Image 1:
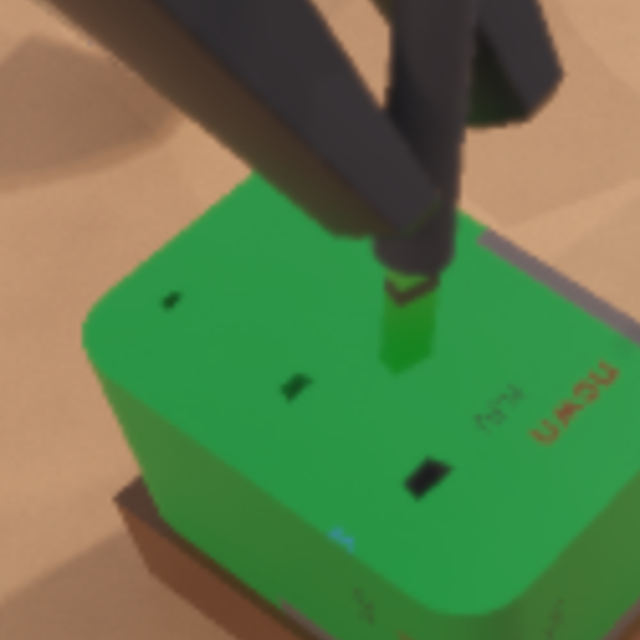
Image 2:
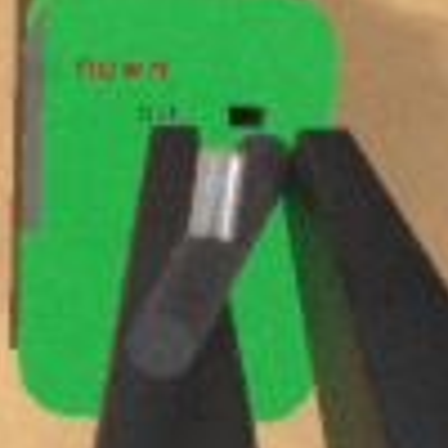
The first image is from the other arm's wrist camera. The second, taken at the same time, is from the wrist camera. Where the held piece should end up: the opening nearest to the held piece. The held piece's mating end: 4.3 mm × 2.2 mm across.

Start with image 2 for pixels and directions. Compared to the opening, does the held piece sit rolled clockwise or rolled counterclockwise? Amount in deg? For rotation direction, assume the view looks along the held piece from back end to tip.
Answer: Hard to tell from this view: somewhere between 28.0 degrees clockwise and 0.0 degrees. A closer look or another angle would help.
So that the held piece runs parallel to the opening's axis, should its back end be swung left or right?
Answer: Right
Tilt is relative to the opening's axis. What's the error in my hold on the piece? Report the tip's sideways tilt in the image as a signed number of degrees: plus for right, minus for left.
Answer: 15.2°
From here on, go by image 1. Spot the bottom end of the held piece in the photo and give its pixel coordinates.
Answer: (403, 359)
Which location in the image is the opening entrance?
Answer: (425, 477)
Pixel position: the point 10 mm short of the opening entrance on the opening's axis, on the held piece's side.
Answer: (413, 412)
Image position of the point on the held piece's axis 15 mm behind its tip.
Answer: (416, 207)
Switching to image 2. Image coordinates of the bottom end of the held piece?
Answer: (271, 145)
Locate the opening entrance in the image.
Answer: (246, 117)
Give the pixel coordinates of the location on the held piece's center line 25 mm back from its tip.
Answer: (245, 192)
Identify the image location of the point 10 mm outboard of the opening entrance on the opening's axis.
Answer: (260, 132)
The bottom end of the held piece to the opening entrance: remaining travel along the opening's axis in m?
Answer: 0.0172 m
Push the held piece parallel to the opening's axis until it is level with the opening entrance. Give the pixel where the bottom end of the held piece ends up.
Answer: (246, 117)
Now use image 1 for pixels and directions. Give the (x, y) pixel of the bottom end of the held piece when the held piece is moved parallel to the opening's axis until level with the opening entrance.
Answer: (425, 477)
